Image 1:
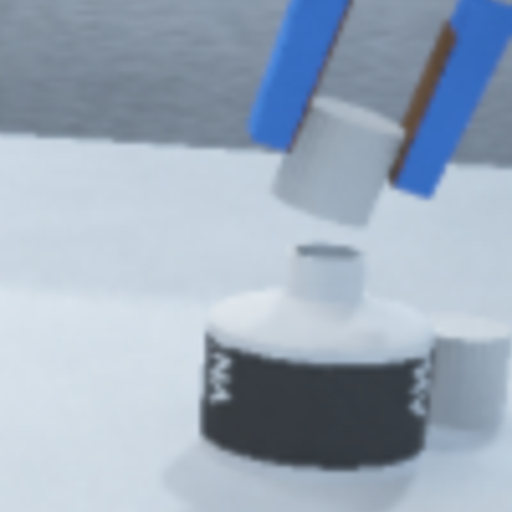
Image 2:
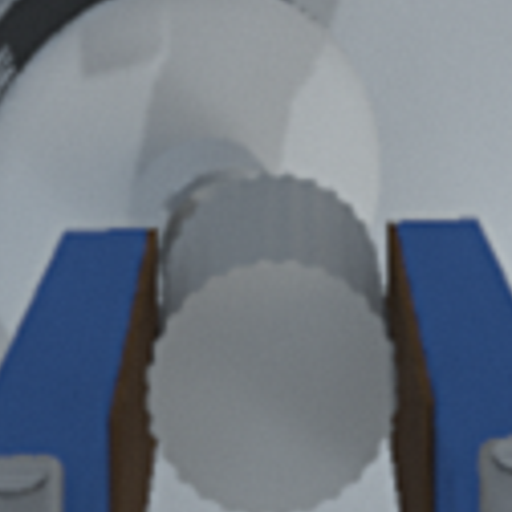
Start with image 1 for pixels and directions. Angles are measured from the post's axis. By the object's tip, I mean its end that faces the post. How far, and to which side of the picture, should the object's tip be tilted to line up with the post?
17.0° to the right
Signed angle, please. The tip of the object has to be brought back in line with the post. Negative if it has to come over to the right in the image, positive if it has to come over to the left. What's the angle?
-17.0°
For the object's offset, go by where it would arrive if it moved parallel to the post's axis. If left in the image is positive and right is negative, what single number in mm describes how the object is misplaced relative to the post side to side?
+3.1 mm
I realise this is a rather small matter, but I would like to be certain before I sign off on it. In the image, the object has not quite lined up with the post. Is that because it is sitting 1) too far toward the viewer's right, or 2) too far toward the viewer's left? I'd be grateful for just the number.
2
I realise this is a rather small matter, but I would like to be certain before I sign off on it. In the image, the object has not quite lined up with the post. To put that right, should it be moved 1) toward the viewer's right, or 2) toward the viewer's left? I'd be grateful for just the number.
1
